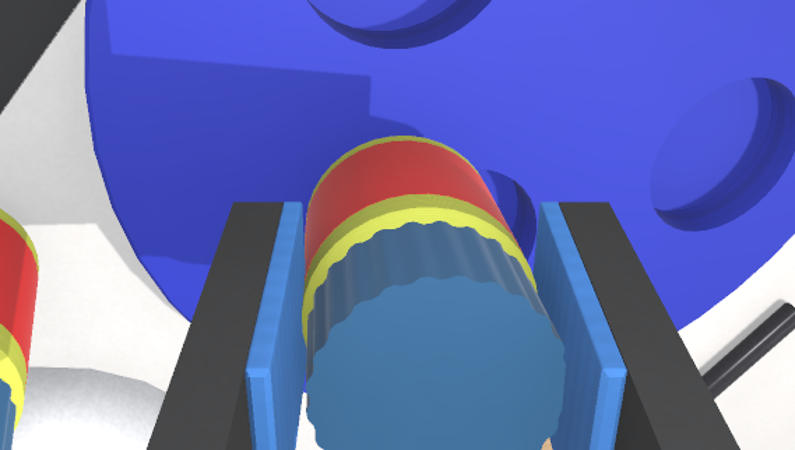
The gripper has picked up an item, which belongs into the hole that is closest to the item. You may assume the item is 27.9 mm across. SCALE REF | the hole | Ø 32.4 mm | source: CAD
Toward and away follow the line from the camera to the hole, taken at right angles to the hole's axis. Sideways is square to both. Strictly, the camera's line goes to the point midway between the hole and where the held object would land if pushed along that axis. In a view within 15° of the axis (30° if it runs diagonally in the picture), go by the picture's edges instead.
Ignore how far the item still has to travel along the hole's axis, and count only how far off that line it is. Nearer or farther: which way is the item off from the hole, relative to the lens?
Nearer

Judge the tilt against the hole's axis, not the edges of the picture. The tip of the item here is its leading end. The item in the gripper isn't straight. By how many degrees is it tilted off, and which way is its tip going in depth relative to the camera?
16°, tip away from the camera

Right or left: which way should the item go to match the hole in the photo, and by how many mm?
Right, 4.2 mm

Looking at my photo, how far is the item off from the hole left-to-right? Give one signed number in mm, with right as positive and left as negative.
-4.2 mm

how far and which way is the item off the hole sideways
4.2 mm left

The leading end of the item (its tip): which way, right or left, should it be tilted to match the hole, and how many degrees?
Left, 7°

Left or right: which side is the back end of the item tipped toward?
Left
